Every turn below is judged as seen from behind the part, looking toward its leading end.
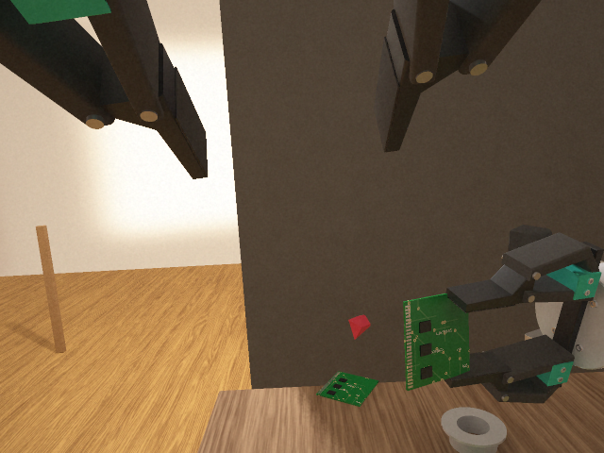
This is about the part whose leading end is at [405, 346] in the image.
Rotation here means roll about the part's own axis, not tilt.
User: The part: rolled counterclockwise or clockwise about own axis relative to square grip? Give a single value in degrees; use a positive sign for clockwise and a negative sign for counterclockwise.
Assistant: 18

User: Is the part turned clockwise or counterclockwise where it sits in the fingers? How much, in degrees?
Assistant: Clockwise, 18°

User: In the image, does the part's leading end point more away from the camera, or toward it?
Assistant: Toward
